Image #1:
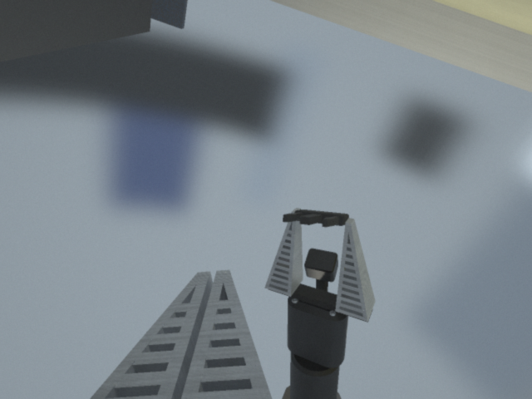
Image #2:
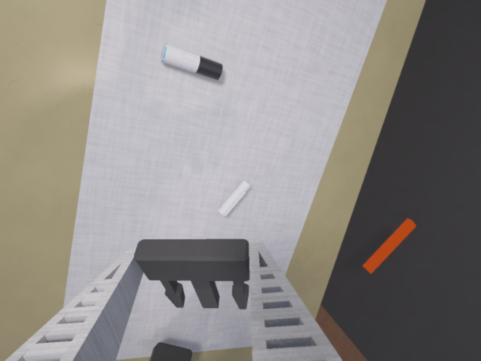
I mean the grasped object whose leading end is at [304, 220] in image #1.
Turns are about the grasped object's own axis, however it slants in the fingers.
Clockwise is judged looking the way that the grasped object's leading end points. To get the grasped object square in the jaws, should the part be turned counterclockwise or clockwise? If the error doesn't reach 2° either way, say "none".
counterclockwise

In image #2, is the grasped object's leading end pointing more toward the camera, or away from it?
away
